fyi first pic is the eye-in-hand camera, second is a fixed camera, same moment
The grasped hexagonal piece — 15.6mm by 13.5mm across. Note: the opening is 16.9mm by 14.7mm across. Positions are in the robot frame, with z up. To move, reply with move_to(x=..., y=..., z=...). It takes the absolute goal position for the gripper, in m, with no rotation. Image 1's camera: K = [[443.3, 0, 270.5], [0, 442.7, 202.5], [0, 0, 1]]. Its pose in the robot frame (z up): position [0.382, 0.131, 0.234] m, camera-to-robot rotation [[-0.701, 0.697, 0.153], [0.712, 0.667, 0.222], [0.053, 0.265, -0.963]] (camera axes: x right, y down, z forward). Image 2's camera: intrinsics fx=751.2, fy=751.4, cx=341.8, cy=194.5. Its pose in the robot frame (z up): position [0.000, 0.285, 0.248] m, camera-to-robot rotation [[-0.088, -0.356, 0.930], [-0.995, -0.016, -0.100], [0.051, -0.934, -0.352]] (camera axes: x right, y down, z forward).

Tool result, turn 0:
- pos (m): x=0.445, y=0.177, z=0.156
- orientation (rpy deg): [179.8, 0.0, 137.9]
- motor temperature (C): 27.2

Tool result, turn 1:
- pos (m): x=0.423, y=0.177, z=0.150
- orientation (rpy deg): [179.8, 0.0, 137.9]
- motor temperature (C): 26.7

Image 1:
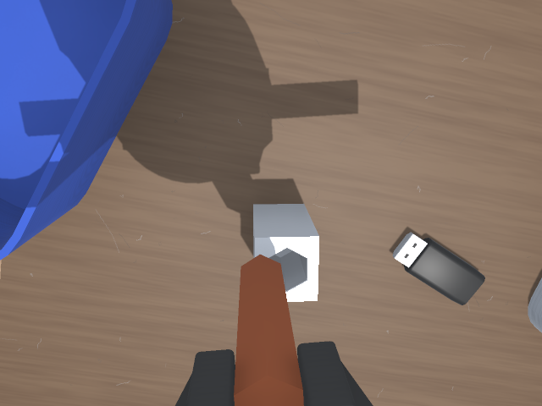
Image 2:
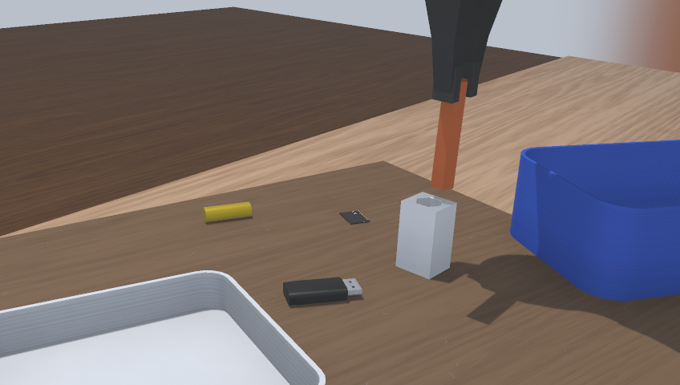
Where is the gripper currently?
x=0.423, y=0.177, z=0.150
